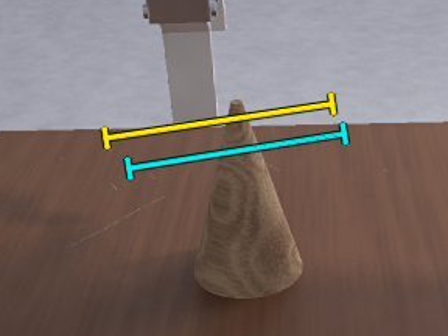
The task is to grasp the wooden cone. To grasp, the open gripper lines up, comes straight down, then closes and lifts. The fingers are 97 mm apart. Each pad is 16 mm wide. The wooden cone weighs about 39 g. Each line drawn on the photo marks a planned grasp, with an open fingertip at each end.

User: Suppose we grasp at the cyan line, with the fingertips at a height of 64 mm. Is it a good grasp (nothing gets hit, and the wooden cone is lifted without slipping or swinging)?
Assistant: Yes.
